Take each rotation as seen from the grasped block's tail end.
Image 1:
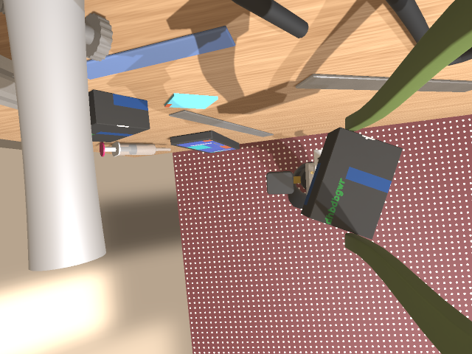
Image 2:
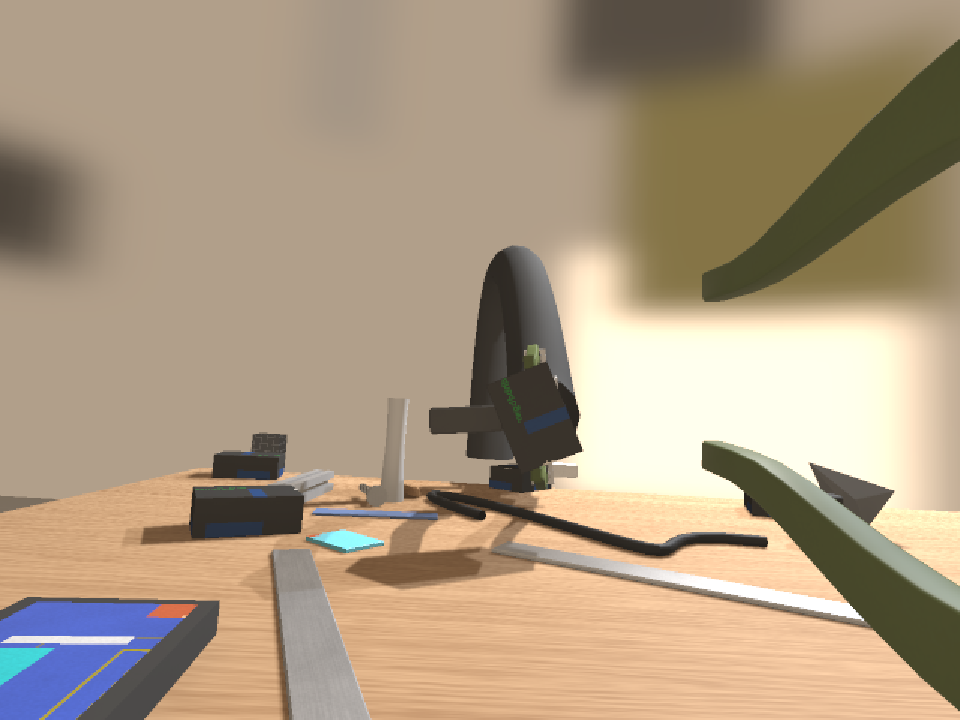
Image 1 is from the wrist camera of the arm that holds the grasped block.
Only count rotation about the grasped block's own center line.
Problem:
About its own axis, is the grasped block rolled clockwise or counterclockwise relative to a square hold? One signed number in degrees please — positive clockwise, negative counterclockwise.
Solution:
18.4
